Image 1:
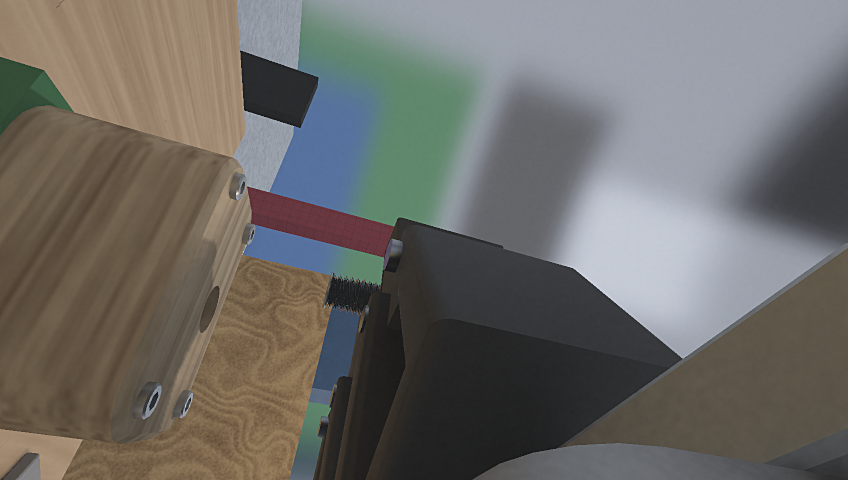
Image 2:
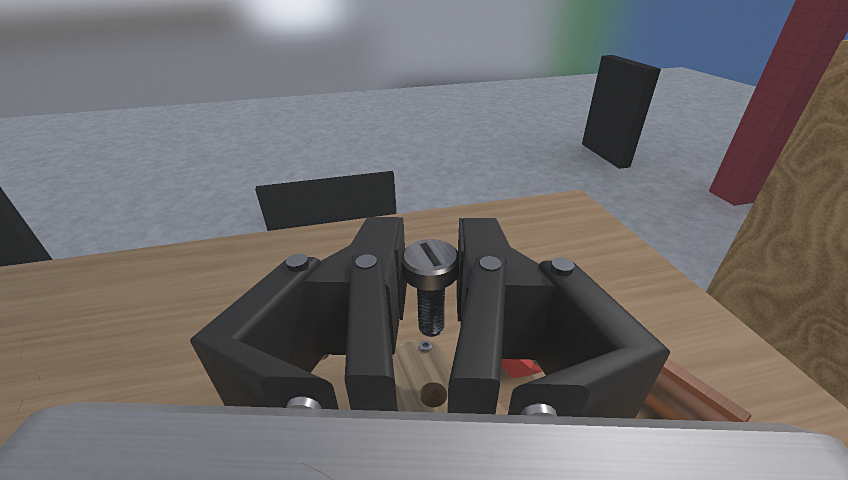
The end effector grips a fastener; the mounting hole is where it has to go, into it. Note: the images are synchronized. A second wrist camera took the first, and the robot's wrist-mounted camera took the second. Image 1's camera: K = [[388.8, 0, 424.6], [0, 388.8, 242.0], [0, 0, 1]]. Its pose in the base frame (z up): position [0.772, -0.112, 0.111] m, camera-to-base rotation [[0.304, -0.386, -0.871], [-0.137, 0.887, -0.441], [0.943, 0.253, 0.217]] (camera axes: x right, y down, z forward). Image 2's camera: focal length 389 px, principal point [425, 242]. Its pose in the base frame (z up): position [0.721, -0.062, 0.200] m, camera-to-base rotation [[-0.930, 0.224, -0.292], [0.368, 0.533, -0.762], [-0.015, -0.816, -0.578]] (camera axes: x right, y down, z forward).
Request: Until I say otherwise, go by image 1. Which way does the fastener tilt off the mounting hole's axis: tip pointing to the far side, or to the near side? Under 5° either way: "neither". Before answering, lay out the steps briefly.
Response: If it were straight, the fastener would be seen about 90° from end-on
It's seen about 90° from end-on
Its rear end leans 90 - 90 = 0°
=> neither

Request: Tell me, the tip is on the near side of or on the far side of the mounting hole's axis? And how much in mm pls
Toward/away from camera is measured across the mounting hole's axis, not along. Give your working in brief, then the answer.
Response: Image 1: tip at [326, 289], mounting hole at [209, 309]
Image 2: tip at [431, 327], mounting hole at [433, 394]
Let g be the gap along the axis, d the offset away from image 1's camera, and s the offset downward in image 1
s ≈ -8.2 mm
In image 1 it looks 19.7 mm out along the axis: 0.97 g + 0.23 d + 0.01 s = 19.7
In image 2 it looks -0.5 mm across the axis (right is positive): 0.81 d + 0.59 s = -0.5
Solving: g = 19.1 mm, d = 5.4 mm
=> far side, 5.4 mm
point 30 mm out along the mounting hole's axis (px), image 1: [371, 341]
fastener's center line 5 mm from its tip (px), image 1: [350, 295]
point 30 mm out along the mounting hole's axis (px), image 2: [433, 327]
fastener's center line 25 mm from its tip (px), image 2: [430, 262]
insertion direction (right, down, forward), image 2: [0.02, 0.82, 0.58]
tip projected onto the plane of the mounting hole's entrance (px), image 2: [431, 367]
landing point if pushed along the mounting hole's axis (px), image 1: [230, 267]
